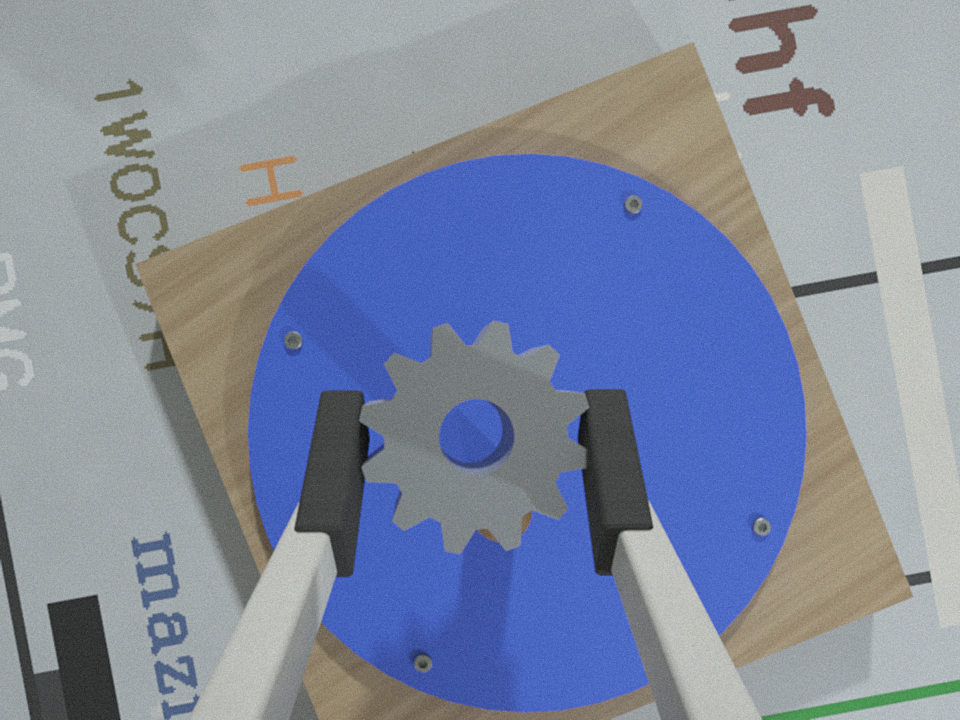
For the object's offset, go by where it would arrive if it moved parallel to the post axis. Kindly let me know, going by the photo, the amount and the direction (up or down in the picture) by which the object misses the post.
Up, 19.7 mm
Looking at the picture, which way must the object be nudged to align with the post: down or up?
Down
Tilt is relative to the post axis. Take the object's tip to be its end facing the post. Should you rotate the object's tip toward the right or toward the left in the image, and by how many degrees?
Toward the right, 4.3°
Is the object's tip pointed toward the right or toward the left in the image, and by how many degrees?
Toward the left, 4.3°
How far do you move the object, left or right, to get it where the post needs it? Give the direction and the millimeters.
7.3 mm right
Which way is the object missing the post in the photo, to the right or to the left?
It's missing it to the left.
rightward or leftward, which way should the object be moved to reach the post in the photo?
rightward
